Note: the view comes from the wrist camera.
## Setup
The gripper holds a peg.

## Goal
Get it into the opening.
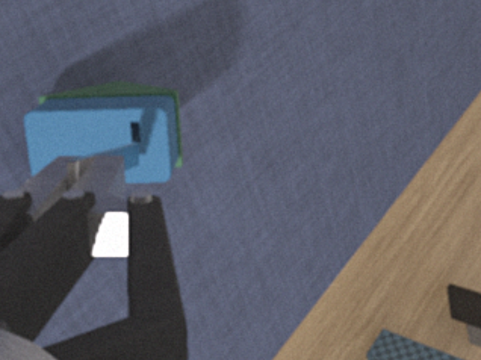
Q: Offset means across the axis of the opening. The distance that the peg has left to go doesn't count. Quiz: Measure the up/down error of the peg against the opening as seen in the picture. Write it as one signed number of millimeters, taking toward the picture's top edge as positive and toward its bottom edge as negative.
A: -7.2 mm

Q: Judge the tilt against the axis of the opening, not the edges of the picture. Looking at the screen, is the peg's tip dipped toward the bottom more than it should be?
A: Yes
